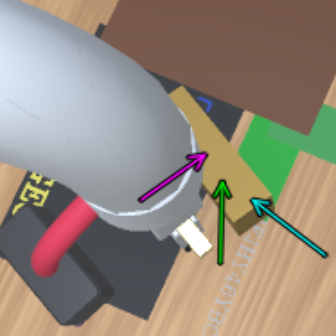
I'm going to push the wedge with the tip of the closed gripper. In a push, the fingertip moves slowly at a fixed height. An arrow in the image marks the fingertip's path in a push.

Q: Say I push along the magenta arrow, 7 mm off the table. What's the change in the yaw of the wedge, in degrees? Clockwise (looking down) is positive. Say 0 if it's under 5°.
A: 24
